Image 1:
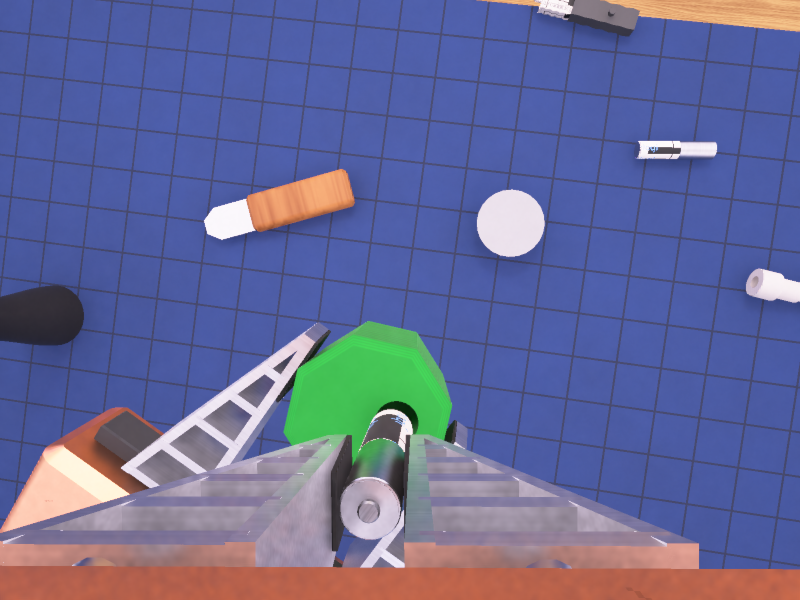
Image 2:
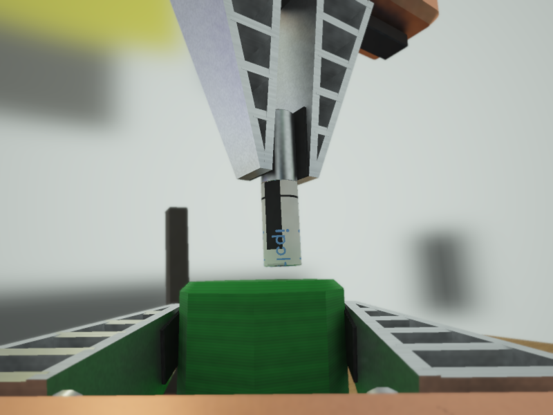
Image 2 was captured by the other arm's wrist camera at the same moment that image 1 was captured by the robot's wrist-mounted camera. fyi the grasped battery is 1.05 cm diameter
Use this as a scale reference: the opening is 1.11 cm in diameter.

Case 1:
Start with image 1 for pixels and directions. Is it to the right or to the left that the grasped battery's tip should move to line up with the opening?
right
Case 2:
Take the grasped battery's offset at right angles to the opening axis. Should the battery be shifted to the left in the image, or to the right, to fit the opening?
It should be shifted to the right.
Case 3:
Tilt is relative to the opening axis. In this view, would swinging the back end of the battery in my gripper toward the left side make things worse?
Yes
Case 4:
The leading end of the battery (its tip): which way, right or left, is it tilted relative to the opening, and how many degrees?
Right, 2°
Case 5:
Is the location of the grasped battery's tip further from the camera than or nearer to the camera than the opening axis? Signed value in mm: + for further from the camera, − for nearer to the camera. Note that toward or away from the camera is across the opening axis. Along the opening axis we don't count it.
1.0
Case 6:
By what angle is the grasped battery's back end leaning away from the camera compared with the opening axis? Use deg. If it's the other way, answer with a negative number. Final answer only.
1
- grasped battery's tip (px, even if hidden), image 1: (391, 430)
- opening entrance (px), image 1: (396, 423)
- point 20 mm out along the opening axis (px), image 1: (393, 448)
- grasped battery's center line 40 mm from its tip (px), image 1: (372, 499)
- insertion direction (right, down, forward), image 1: [0.03, -0.04, 1.00]
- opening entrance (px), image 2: (284, 279)
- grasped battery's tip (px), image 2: (282, 266)
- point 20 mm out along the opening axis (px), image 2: (283, 209)
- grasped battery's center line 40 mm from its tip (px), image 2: (276, 128)
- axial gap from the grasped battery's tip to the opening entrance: 3.6 mm
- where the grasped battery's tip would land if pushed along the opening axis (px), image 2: (283, 279)
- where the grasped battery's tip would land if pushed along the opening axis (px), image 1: (391, 426)
